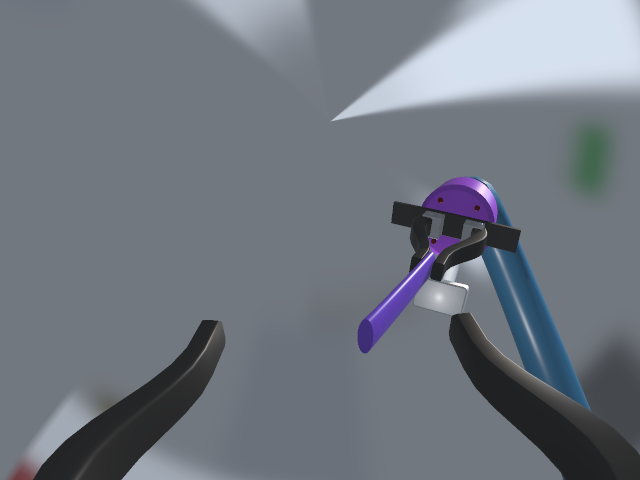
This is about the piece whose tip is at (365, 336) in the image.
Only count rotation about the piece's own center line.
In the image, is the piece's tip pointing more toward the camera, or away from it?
Toward
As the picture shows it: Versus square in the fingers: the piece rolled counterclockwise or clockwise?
Counterclockwise
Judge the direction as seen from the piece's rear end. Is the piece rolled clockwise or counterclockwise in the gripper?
Clockwise
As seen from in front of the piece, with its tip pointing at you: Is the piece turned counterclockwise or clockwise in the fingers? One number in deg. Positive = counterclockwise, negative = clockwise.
4
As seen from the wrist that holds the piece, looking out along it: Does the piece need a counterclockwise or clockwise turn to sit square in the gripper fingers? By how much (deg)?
Counterclockwise, 4°
